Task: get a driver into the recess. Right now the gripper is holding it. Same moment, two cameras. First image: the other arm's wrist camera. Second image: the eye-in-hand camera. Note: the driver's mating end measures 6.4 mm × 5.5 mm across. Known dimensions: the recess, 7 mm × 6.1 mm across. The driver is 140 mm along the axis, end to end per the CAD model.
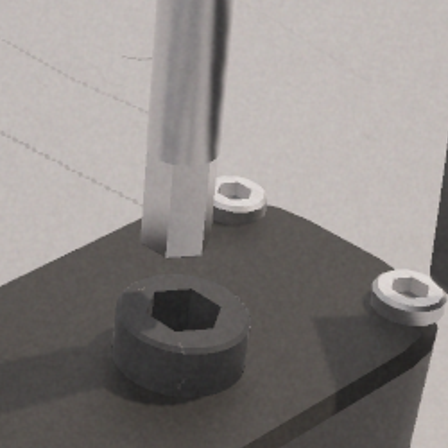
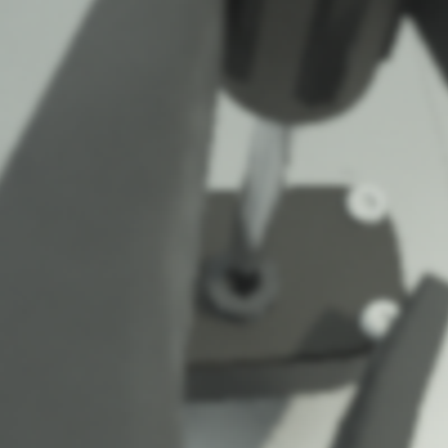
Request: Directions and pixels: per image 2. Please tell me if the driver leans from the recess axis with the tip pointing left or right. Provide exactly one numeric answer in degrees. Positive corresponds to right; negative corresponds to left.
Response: 1.1
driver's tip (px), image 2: (245, 255)
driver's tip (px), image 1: (175, 243)
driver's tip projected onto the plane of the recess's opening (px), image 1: (167, 300)

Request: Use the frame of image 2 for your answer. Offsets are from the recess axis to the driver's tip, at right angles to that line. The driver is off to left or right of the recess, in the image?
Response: Left
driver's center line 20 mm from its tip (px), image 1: (191, 45)
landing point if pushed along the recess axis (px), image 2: (242, 268)
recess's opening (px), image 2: (243, 279)

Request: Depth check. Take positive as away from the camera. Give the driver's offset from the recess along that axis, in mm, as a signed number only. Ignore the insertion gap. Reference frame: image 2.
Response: +2

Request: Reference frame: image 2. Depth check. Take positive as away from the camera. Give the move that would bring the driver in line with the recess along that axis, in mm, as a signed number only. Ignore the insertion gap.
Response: -2
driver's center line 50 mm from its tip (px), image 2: (279, 108)
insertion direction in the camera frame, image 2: [-0.01, 0.56, 0.83]

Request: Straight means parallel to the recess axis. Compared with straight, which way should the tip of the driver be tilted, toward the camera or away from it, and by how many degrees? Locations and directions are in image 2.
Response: Away from the camera, 2.3°

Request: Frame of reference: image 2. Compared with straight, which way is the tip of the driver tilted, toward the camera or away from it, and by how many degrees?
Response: Toward the camera, 2.3°
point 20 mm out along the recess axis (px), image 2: (255, 236)
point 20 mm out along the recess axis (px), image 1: (209, 123)
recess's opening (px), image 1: (183, 309)
